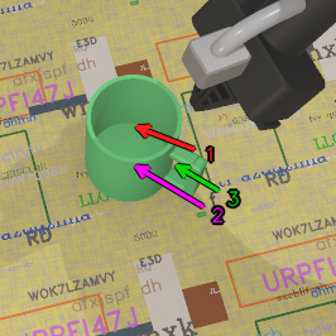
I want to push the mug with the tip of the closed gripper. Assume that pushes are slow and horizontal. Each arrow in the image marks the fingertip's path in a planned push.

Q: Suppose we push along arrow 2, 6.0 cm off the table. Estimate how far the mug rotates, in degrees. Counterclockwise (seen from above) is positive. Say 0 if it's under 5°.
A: -7
